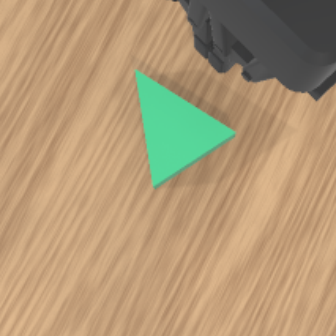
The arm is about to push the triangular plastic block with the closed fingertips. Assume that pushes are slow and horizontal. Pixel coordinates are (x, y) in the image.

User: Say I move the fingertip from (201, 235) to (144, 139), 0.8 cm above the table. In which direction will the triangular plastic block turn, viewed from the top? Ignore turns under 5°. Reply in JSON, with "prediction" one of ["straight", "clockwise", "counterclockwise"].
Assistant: {"prediction": "clockwise"}
